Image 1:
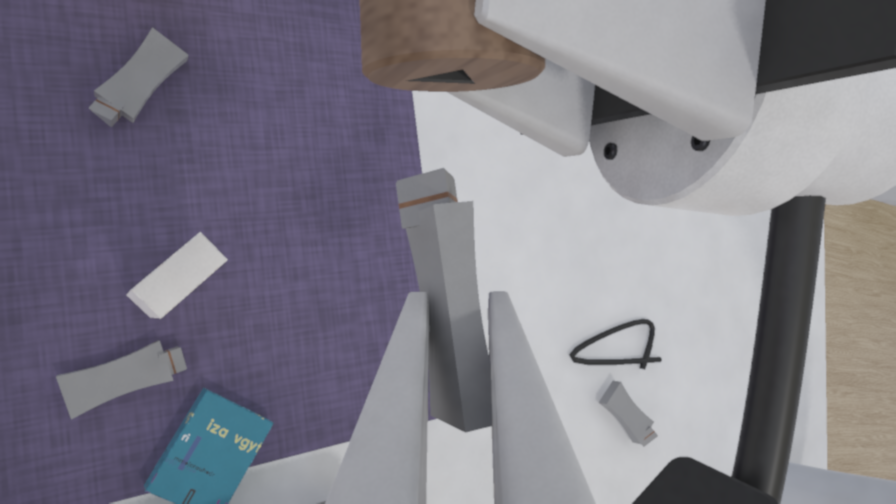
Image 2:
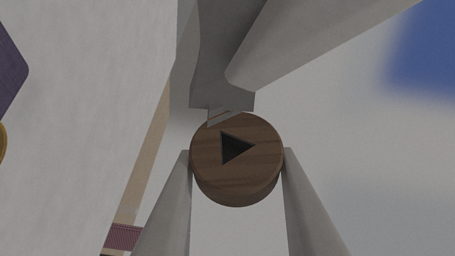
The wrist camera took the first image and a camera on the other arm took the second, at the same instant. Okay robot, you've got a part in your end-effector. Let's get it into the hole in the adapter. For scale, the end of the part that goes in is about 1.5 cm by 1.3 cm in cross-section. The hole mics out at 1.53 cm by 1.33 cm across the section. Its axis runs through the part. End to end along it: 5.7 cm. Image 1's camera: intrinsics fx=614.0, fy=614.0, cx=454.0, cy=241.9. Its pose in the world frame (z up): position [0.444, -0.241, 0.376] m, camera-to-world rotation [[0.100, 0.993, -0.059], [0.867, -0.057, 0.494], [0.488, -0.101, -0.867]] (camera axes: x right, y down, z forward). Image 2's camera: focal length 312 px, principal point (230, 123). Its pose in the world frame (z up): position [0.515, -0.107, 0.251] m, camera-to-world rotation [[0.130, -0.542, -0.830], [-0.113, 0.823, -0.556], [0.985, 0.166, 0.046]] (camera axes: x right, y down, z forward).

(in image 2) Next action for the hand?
Swing the part's rear end 9.1° to the left and 3.9° further from the camera, pivoting on its tip. Roll it 2.5° anticlockwise, as seen from its rear end. Move the part 4.6 mm to the right and 3.0 mm nearer to the camera. Then slide it straight in.

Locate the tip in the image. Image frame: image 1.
(431, 175)

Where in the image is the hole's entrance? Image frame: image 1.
(447, 78)

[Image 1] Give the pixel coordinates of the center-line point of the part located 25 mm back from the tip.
(446, 281)

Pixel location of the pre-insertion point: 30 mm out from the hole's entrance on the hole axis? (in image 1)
(450, 212)

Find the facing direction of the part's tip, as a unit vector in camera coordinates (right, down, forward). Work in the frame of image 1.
[-0.14, -0.99, 0.05]

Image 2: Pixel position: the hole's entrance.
(232, 146)

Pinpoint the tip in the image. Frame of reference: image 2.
(218, 111)

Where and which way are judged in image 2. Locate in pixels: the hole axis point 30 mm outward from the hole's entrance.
(231, 103)

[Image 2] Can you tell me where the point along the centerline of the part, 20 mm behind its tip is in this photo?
(225, 78)

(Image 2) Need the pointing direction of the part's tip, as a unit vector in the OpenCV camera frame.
[-0.14, 0.51, 0.85]

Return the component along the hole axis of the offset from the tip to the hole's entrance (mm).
21.4

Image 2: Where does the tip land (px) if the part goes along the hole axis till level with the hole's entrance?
(221, 141)

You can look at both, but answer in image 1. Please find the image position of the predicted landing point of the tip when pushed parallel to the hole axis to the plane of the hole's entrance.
(428, 81)
